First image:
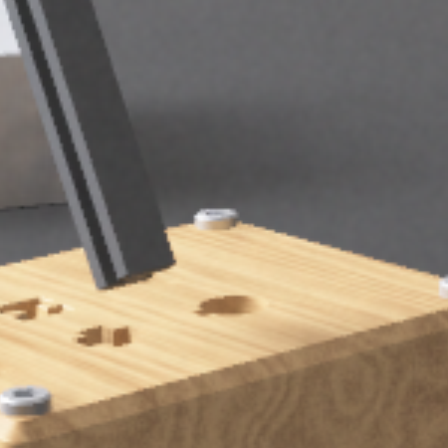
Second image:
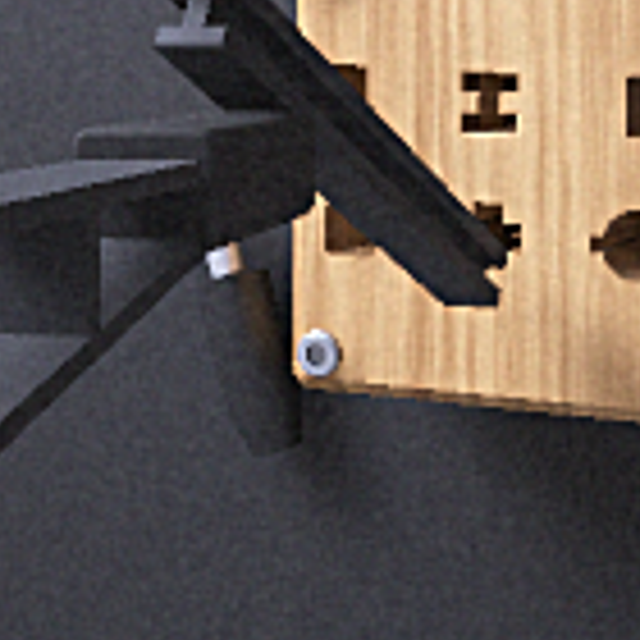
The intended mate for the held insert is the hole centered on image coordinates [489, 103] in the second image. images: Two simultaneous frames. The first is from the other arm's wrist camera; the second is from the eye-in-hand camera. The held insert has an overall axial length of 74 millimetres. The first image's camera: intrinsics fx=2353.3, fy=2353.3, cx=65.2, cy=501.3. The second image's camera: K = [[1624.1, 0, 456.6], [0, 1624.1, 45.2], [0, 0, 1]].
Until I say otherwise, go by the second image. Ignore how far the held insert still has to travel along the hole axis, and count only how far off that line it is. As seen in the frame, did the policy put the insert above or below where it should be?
Below

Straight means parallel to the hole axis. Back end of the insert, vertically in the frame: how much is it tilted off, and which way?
26°, up

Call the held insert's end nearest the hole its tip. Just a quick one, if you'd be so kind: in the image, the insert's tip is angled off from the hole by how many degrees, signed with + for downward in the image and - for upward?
+26°
